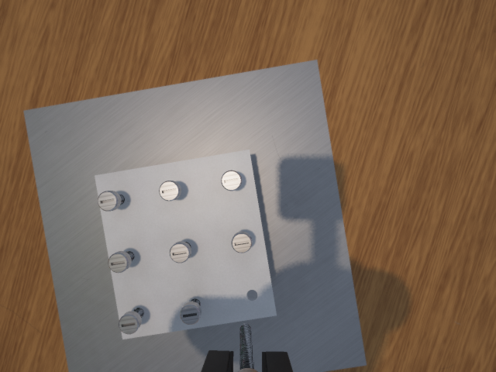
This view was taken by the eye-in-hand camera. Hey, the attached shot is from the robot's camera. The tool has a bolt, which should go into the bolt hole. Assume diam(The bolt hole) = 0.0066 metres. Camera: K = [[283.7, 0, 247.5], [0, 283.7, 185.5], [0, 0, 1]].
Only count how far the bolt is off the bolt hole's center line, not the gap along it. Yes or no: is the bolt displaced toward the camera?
No
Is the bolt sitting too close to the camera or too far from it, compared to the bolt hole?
Too far
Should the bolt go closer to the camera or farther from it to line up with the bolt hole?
Closer
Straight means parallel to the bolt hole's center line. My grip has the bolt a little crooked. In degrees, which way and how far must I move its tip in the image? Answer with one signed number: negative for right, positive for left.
-3°
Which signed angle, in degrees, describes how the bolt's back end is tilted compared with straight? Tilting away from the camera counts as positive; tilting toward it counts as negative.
+8°
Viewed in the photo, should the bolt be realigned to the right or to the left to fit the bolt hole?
Right
